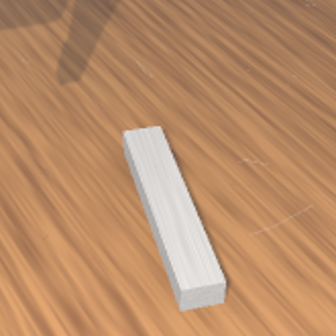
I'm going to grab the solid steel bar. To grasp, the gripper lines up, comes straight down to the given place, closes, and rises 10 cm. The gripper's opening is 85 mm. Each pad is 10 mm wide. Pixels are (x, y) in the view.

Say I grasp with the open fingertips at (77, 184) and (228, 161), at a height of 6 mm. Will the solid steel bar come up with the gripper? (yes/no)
yes
